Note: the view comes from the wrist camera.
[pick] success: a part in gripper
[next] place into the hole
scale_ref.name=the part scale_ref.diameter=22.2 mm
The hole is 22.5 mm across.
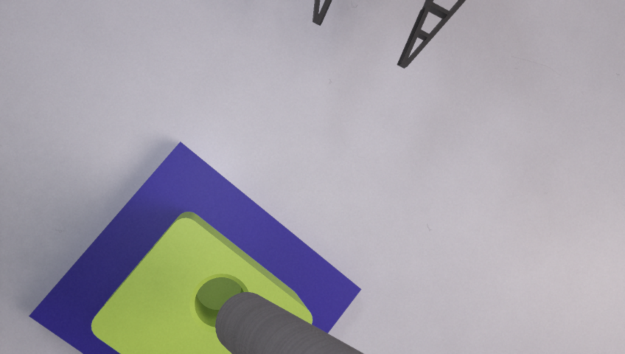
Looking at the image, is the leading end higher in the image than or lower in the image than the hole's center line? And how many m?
higher, 0.0021 m

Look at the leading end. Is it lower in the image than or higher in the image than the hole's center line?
higher

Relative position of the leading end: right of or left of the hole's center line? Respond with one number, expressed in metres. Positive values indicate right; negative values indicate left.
0.0077

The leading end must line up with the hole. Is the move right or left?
left
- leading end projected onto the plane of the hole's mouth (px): [237, 297]

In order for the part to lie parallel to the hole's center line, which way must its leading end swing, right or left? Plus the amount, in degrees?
right, 17.4 degrees

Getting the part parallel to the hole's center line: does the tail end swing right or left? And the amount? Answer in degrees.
left, 17.4 degrees
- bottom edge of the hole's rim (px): [220, 328]
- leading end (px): [243, 321]
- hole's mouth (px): [220, 303]
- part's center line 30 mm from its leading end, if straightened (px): [251, 350]
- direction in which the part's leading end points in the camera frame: [-0.50, -0.01, 0.87]
